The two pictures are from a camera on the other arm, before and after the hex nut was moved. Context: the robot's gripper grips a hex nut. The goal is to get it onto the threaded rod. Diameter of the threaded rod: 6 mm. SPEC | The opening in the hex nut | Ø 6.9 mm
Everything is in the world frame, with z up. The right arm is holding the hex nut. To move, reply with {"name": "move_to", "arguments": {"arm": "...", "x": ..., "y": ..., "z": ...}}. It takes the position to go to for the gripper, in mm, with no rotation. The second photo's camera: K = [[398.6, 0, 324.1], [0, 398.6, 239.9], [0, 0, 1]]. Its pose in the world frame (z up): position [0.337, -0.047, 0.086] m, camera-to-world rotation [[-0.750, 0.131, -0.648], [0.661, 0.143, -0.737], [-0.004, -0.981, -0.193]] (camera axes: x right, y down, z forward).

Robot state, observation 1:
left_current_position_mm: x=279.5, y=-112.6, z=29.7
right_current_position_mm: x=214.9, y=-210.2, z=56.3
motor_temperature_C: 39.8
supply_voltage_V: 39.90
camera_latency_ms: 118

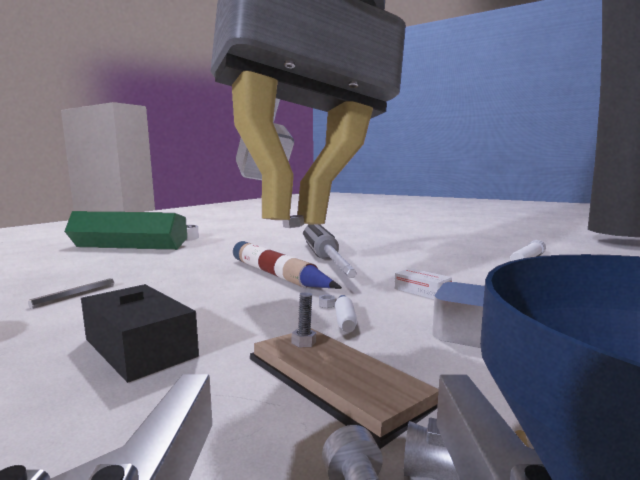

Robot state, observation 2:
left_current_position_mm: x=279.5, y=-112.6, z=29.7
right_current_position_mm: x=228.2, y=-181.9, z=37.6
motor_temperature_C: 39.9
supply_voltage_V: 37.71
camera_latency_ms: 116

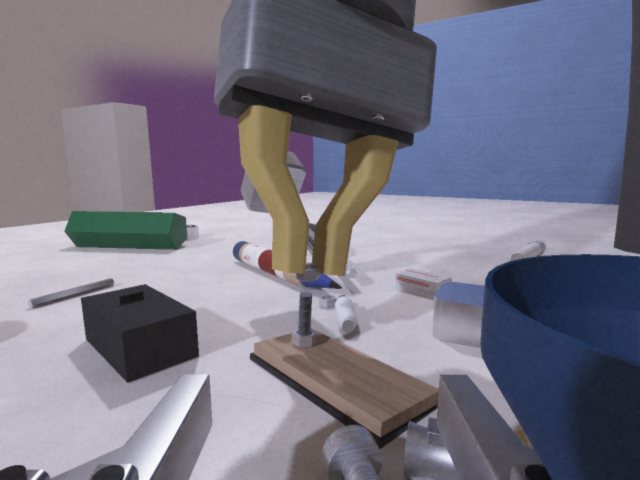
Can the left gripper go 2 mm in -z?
{"name": "move_to", "arguments": {"arm": "left", "x": 279.5, "y": -112.6, "z": 27.7}}
